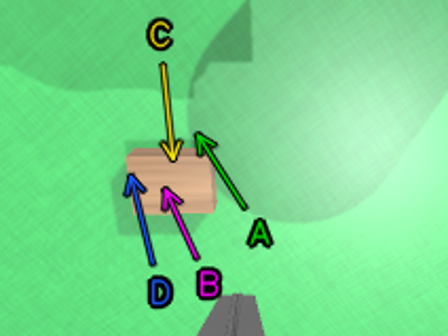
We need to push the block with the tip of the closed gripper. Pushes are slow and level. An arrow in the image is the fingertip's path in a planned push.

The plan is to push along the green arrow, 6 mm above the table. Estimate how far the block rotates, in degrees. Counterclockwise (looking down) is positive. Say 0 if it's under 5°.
24
